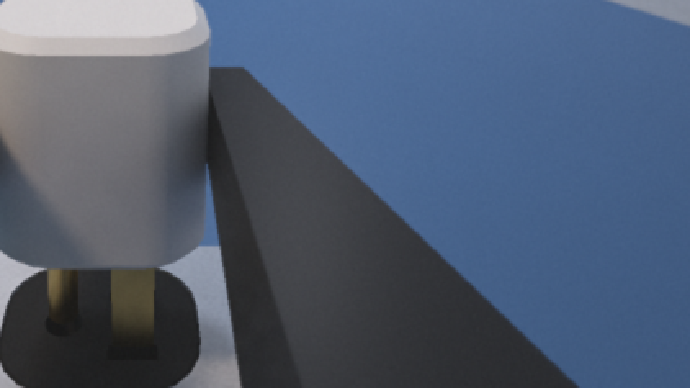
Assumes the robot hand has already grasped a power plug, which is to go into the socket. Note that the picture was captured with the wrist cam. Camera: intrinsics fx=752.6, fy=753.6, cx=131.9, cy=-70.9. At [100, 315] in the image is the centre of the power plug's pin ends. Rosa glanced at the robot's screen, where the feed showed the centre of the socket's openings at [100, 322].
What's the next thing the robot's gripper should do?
It's lined up and straight, so guide it straight in.
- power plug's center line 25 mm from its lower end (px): [99, 173]
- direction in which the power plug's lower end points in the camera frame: [0.00, 0.98, 0.21]
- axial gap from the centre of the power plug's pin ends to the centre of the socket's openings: 1.3 mm
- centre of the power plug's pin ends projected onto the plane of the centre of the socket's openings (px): [100, 322]
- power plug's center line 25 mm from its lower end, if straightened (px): [99, 173]
